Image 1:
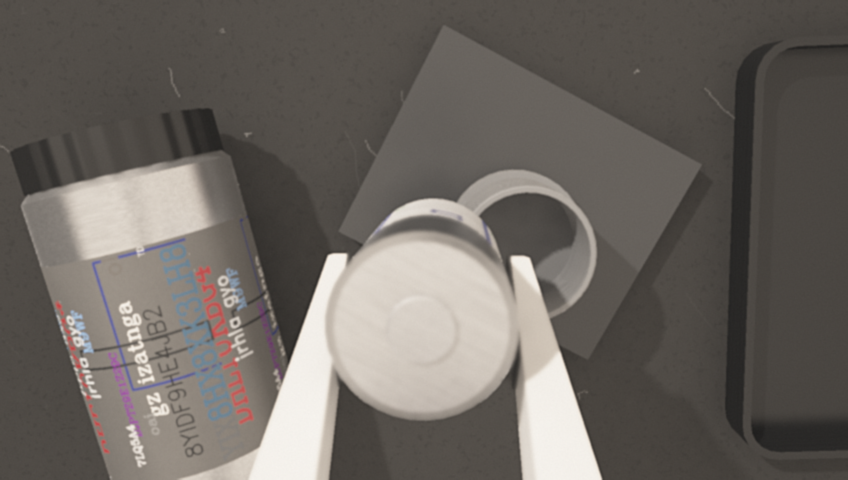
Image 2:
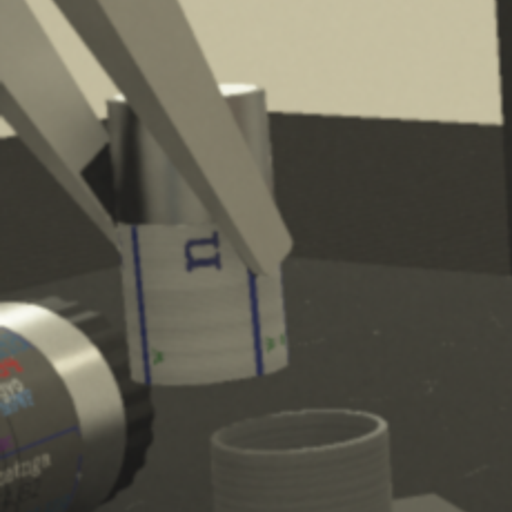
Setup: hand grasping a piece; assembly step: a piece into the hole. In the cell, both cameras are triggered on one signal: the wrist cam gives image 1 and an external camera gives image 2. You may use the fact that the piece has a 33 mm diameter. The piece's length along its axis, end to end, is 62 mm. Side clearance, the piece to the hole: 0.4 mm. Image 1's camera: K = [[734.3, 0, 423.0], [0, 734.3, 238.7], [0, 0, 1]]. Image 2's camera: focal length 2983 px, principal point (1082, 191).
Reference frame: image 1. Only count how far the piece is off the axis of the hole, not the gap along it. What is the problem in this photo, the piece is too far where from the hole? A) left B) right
A
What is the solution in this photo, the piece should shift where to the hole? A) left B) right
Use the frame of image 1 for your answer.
B
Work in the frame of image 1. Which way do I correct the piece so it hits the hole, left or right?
right
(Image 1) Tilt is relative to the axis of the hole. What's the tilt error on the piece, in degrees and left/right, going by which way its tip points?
2° right
